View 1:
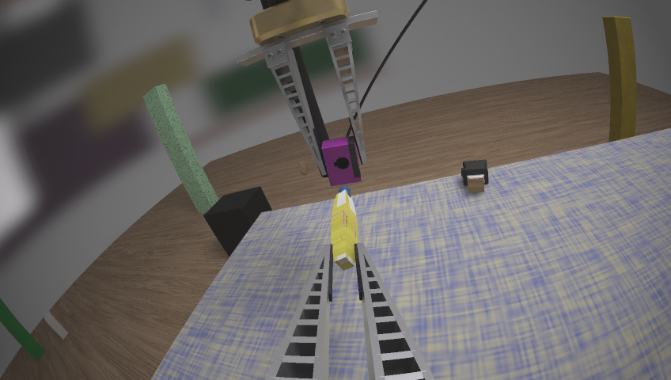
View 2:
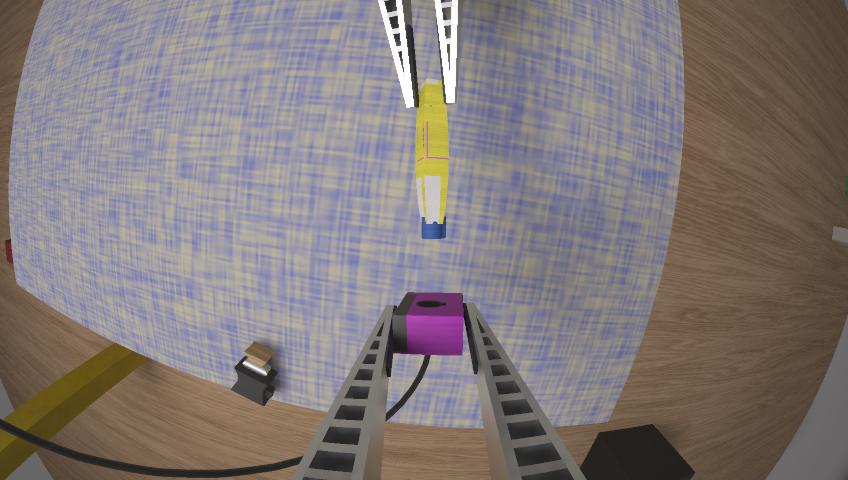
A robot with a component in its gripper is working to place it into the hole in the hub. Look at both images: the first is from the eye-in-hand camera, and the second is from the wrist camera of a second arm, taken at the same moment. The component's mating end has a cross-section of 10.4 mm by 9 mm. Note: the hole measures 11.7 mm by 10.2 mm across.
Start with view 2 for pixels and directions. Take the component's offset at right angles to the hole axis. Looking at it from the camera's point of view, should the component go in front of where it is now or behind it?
front

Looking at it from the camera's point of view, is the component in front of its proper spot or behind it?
behind

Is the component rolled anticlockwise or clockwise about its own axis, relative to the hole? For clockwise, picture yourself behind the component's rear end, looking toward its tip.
anticlockwise

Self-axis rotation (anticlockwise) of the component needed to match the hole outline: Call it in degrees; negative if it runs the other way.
-23

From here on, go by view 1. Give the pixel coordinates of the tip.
(344, 191)

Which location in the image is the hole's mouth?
(342, 163)

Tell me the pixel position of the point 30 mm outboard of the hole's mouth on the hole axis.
(342, 182)

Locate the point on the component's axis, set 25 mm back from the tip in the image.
(344, 212)

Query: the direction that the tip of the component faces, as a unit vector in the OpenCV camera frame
[0.02, -0.53, 0.85]

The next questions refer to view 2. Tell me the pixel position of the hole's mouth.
(429, 303)

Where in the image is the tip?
(431, 238)

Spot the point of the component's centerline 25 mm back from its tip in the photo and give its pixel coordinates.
(431, 180)

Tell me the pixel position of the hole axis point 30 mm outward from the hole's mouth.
(429, 230)

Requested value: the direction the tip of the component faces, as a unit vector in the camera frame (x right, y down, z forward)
[0.00, 1.00, 0.07]

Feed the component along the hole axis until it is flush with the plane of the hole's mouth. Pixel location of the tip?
(432, 297)

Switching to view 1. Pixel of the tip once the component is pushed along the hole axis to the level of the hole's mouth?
(344, 173)

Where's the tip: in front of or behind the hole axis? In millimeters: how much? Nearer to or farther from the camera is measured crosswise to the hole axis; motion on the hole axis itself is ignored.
10 mm behind

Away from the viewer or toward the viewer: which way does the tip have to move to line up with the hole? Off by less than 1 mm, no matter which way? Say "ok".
toward
